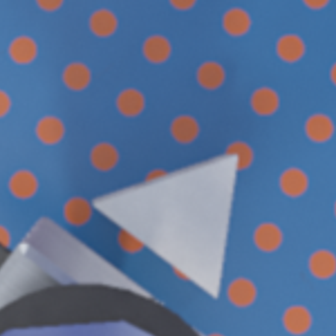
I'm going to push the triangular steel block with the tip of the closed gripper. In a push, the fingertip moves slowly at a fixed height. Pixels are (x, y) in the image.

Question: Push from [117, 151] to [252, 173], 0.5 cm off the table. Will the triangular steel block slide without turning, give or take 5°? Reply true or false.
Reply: false
